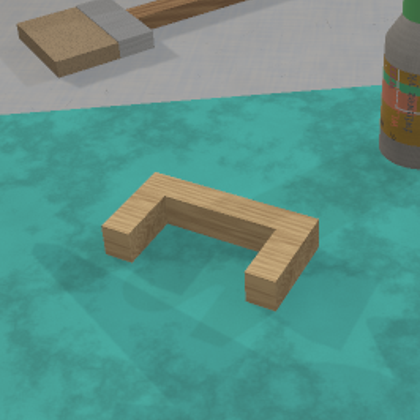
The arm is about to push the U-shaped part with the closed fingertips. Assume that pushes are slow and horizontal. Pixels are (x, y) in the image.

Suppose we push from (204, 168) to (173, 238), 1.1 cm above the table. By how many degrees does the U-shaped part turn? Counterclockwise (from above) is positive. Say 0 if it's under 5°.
37
